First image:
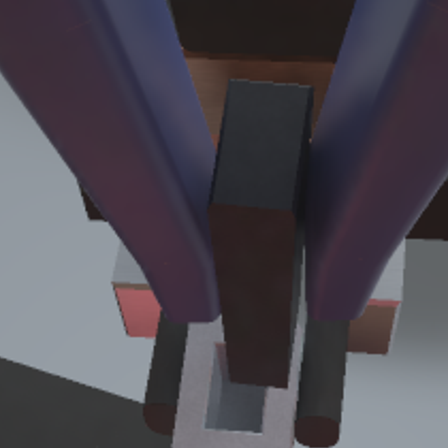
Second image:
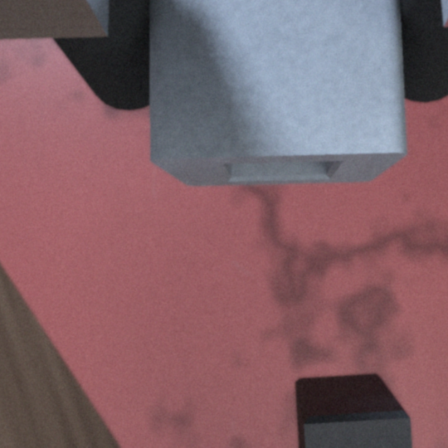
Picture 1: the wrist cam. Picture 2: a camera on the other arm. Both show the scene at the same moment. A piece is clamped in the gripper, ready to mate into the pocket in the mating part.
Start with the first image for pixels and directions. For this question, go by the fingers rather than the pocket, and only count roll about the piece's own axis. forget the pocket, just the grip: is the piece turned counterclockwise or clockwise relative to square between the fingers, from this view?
clockwise
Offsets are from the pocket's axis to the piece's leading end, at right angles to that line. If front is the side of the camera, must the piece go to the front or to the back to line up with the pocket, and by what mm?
To the back, 2.3 mm.
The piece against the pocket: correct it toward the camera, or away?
away
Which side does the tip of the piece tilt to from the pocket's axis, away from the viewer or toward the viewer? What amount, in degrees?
4° away
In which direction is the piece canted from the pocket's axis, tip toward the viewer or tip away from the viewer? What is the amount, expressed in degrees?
4° away
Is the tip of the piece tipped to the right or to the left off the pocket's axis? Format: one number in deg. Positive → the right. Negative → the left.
-1
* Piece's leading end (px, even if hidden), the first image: (265, 341)
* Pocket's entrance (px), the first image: (237, 387)
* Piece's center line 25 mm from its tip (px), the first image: (264, 279)
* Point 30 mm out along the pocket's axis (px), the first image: (227, 321)
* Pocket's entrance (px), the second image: (278, 172)
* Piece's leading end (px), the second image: (346, 392)
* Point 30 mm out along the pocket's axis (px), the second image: (285, 447)
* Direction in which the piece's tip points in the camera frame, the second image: [-0.06, -1.00, 0.07]
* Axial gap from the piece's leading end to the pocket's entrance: 24.5 mm
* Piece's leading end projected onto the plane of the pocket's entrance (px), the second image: (338, 171)
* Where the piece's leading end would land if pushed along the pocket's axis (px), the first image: (269, 393)
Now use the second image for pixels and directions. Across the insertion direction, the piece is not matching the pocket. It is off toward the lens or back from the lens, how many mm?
Back from the lens, 1.1 mm.
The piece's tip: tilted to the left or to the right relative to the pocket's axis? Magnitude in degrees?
2° left
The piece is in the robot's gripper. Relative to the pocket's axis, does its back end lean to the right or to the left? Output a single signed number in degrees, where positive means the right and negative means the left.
2
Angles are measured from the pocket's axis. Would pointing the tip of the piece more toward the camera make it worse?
Yes
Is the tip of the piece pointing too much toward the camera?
Yes
